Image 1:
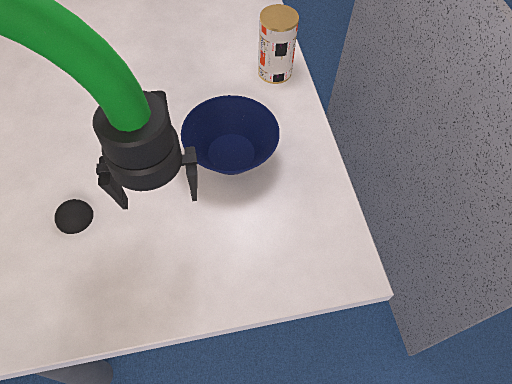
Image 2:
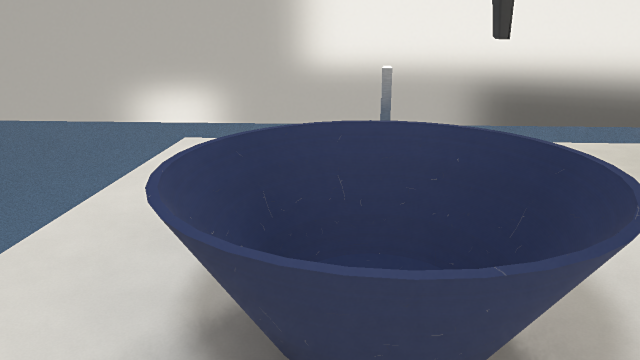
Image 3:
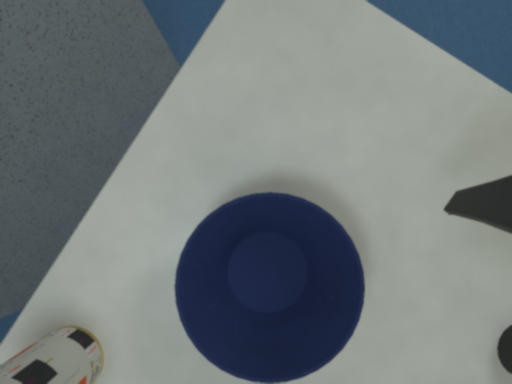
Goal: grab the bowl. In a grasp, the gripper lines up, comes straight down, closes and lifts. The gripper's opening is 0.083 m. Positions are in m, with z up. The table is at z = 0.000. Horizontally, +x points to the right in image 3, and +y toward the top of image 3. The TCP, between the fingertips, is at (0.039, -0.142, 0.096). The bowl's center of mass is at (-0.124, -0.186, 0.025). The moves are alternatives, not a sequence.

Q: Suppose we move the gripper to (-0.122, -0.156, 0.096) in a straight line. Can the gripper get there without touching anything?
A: Yes

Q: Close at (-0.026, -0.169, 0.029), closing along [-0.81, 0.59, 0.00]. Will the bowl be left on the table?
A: Yes

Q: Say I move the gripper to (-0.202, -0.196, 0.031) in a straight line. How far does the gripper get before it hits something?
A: About 0.193 m

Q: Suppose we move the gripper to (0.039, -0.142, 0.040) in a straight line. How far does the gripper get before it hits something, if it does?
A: All the way
